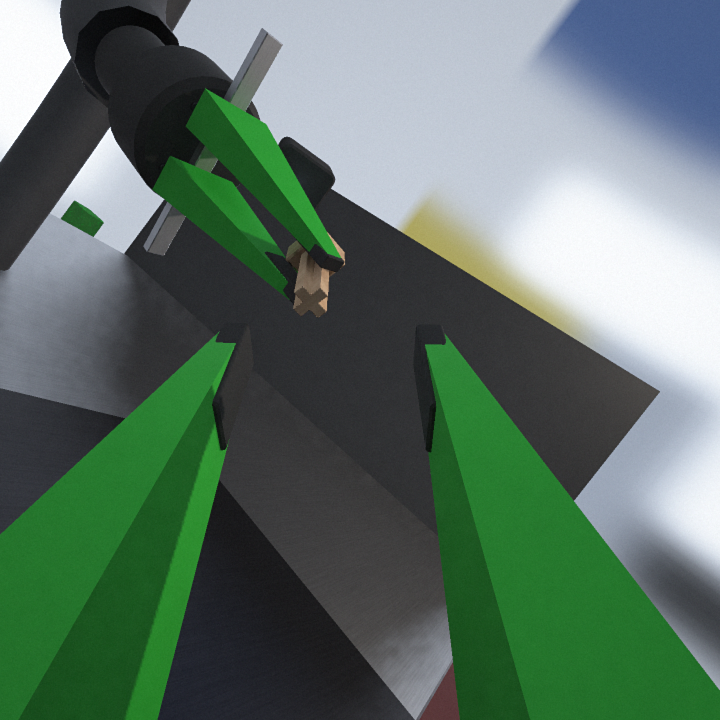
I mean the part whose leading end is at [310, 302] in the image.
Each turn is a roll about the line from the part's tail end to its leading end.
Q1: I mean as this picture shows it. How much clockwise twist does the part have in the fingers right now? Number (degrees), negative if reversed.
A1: 15
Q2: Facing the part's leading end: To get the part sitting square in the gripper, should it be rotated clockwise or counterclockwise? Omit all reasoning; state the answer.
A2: Counterclockwise
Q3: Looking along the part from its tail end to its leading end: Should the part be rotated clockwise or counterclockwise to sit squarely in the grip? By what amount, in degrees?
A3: Clockwise, 15°
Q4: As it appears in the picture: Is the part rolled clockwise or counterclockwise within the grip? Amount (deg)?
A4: Clockwise, 15°
